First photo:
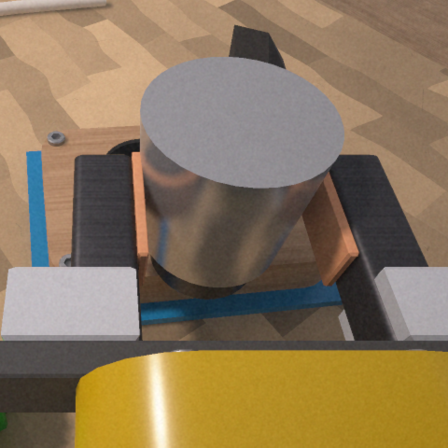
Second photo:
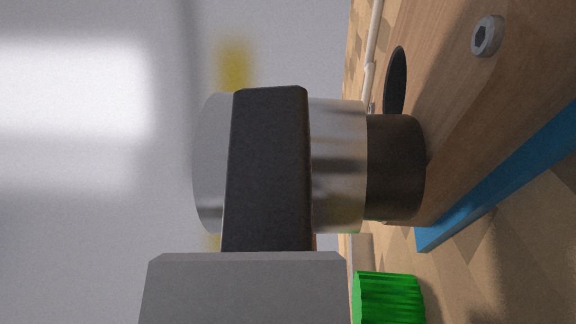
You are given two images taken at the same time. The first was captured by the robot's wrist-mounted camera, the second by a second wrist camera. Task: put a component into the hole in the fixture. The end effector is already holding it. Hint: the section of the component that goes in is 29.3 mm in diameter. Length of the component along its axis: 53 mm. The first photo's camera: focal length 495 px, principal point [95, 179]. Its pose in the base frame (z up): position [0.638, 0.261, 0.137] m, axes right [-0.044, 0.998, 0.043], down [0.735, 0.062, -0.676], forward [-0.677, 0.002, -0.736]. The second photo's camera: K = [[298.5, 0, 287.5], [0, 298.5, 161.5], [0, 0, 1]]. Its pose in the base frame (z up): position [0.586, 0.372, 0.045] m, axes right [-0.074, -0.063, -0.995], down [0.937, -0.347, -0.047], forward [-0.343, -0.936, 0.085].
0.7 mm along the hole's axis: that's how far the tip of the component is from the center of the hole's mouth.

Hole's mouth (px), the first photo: [148, 170]
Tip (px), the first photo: [200, 255]
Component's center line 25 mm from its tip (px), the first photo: [215, 199]
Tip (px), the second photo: [409, 168]
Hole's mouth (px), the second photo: [392, 93]
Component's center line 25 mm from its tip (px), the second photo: [317, 165]
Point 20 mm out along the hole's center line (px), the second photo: [336, 91]
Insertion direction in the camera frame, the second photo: [1.00, 0.05, -0.08]
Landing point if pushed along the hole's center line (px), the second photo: [411, 168]
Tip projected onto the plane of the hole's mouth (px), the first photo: [199, 257]
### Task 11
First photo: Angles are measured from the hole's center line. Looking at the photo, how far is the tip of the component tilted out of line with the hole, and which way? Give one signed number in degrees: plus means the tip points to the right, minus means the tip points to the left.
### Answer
2°
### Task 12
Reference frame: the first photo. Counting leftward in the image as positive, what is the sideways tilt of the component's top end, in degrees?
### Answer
2°
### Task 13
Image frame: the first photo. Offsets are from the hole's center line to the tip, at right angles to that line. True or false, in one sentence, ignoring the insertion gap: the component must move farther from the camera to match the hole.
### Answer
True, it must move farther from the camera.
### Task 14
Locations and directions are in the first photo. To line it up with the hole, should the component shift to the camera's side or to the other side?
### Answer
the other side
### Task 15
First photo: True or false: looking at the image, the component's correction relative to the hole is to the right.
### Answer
False
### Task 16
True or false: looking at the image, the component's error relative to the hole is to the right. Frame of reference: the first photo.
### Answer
True
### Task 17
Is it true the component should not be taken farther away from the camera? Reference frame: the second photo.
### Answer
No
